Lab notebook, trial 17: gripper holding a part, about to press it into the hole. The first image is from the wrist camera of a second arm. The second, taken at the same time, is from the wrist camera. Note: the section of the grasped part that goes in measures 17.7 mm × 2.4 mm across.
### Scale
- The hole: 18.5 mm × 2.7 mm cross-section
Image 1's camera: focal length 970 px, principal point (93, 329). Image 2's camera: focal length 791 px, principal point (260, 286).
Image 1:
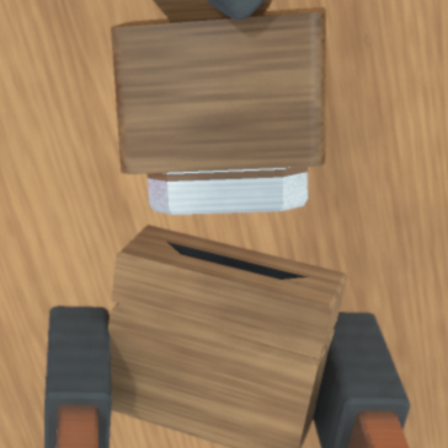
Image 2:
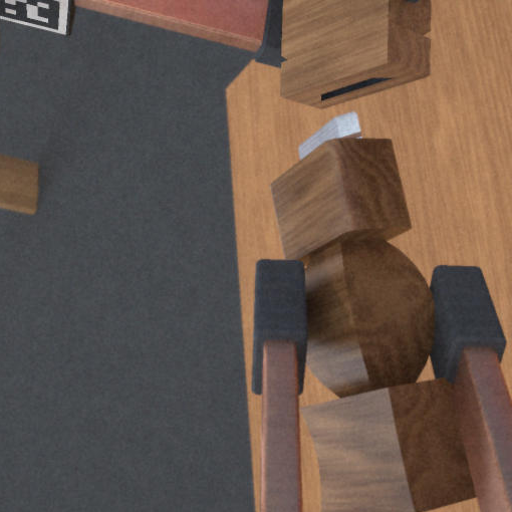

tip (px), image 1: (226, 210)
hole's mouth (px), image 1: (232, 262)
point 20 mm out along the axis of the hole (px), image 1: (260, 103)
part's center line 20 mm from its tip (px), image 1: (220, 24)
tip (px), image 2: (321, 132)
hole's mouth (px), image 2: (351, 88)
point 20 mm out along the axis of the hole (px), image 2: (348, 198)
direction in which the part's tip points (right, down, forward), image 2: [-0.19, -0.97, 0.18]
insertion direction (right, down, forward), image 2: [0.03, -1.00, 0.07]
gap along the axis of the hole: 9.5 mm
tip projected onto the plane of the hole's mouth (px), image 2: (323, 78)
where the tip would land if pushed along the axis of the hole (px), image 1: (214, 285)
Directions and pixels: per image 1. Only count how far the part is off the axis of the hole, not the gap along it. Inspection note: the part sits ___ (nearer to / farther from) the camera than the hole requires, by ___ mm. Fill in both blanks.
Nearer to, 7.0 mm
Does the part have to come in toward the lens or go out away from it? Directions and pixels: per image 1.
out
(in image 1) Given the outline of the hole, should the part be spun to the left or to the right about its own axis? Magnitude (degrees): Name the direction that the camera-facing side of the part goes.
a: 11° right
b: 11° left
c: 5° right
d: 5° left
b
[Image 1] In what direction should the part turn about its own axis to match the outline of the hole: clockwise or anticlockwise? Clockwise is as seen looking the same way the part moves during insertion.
clockwise
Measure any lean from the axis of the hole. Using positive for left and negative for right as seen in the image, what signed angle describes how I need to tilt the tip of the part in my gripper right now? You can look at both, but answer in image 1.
11°
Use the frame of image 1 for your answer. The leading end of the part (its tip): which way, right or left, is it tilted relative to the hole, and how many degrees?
Right, 11°
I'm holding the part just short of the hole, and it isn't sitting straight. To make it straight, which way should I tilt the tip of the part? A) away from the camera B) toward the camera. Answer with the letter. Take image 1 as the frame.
A
